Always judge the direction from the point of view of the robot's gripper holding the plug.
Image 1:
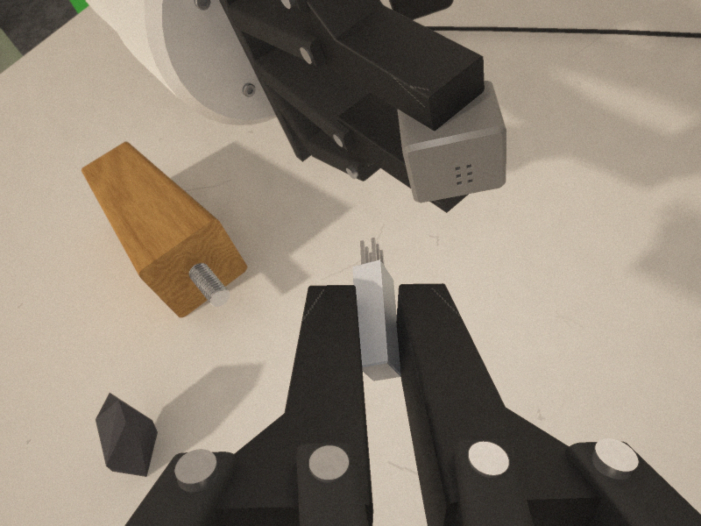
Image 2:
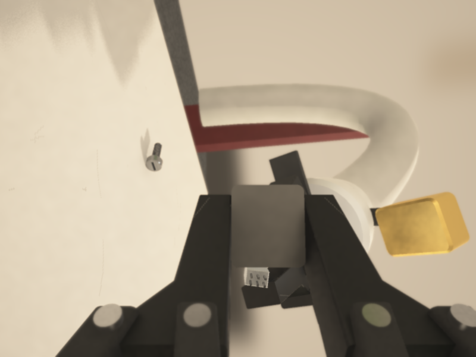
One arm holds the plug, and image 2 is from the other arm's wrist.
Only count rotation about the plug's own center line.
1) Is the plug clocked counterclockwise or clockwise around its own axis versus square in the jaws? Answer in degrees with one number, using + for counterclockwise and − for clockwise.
24

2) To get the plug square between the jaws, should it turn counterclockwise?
no
